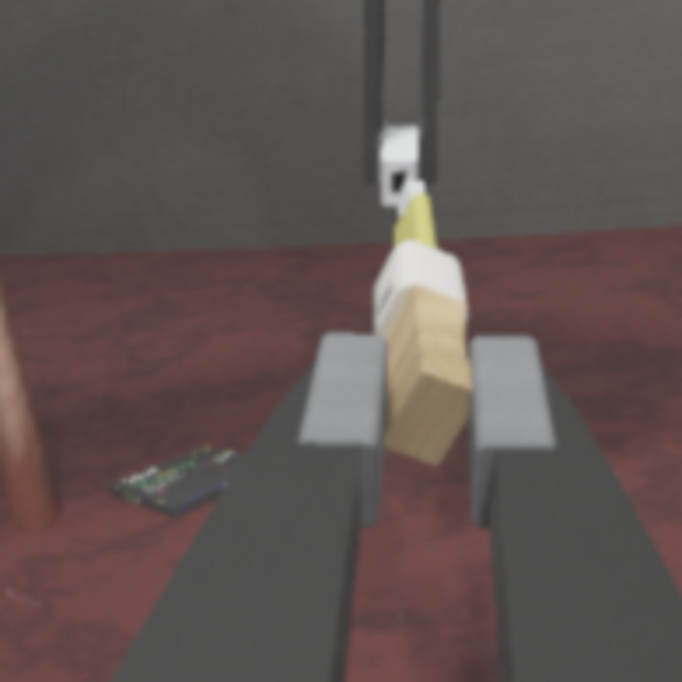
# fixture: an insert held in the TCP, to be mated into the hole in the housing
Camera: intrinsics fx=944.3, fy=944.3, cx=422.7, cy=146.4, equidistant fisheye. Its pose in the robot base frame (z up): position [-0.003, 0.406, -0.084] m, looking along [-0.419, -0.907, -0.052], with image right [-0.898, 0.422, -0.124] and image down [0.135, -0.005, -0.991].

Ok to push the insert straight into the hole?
No. Tilt the insert's tail end 4° to the left, pivoting on its leading end. Turn it 25° anticlockwise, as seen from its tail end. Move the insert 2.9 mm to the left and 5.8 mm further from the camera. Then guide it straight in.

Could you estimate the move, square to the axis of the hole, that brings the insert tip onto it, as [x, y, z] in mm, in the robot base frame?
[3.0, -3.1, -4.8]

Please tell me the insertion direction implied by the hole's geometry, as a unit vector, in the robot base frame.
[-0.45, -0.85, 0.27]

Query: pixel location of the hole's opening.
x=398, y=182

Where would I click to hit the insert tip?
x=409, y=191

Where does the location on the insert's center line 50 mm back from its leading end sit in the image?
x=418, y=289

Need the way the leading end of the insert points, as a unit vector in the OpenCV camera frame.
[-0.05, -0.33, 0.94]

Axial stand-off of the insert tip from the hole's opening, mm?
19.6 mm

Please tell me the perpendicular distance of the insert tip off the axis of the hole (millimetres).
6.5 mm
